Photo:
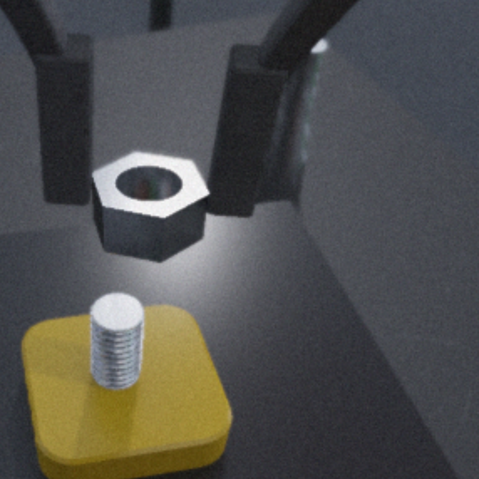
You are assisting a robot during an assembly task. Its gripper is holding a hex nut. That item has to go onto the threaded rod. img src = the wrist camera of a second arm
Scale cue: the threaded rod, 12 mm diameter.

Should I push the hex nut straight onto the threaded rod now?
No. Tilt the hex nut's back end 3° closer to the camera, pivoting on its bottom. Shift the hex nut 5.2 mm left. Then push it straight on.
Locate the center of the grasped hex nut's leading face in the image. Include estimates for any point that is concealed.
(147, 229)
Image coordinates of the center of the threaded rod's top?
(117, 311)
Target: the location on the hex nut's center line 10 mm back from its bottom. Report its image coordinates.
(149, 183)
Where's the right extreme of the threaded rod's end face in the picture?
(143, 312)
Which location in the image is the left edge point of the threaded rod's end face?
(91, 309)
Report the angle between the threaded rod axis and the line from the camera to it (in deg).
45
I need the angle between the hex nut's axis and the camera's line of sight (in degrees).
55
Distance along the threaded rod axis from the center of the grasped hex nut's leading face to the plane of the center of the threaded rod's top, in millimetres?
22.7 mm
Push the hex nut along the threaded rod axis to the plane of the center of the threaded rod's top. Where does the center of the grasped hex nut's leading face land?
(141, 312)
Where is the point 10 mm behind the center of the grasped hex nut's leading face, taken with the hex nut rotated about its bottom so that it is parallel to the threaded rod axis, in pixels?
(150, 185)
